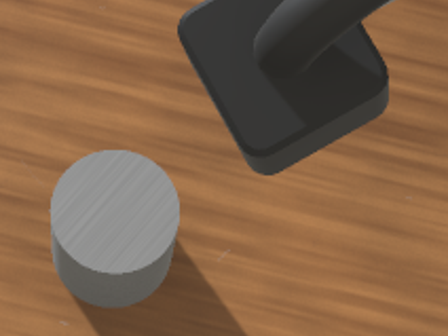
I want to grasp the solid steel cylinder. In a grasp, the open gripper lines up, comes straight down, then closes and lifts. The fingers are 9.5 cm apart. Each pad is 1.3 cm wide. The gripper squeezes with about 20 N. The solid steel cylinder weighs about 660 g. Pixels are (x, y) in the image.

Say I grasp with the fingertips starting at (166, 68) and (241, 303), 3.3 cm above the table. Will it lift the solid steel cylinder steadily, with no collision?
No.
